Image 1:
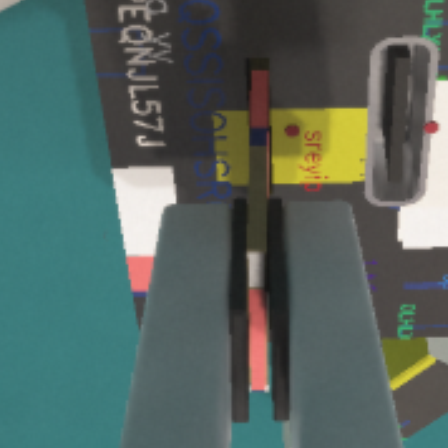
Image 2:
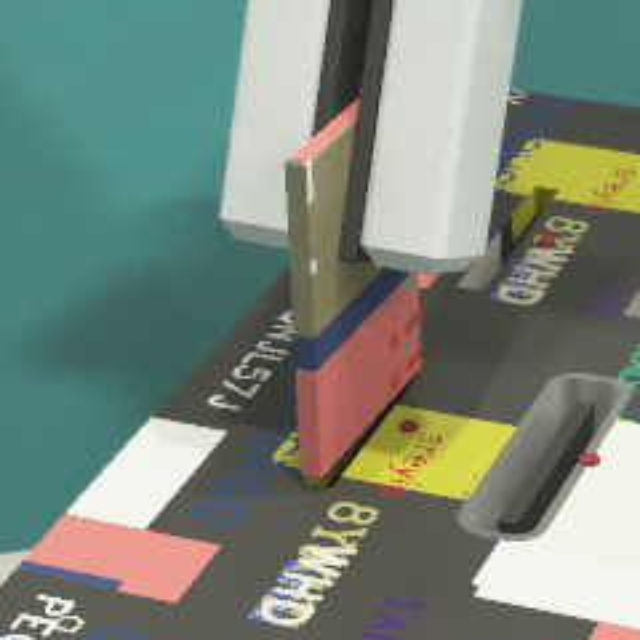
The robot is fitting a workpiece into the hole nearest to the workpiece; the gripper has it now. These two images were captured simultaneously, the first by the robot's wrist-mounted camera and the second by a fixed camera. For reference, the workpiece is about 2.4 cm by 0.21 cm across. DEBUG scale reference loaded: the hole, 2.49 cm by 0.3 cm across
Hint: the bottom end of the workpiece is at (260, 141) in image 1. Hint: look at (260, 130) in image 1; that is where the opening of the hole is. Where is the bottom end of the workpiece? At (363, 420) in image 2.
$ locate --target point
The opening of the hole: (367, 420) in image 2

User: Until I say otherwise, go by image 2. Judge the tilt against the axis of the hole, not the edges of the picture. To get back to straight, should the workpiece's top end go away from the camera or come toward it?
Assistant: Toward

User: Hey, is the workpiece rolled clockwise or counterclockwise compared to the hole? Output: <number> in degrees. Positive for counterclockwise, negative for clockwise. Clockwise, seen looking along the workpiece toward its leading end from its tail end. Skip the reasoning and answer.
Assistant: -1.2

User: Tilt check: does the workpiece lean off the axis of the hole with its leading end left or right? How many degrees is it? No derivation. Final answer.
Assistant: left, 0.5°
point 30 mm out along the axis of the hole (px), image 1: (260, 309)
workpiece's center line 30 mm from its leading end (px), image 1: (257, 312)
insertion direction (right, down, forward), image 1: [-0.05, -0.69, 0.72]
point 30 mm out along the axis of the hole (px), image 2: (354, 141)
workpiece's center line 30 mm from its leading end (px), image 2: (351, 133)
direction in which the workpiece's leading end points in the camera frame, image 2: [0.00, 0.86, 0.51]
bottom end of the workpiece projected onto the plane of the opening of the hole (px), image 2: (363, 427)
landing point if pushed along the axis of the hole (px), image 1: (260, 137)

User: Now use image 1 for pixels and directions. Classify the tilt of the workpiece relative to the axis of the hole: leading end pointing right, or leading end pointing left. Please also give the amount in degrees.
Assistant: right, 0.8°
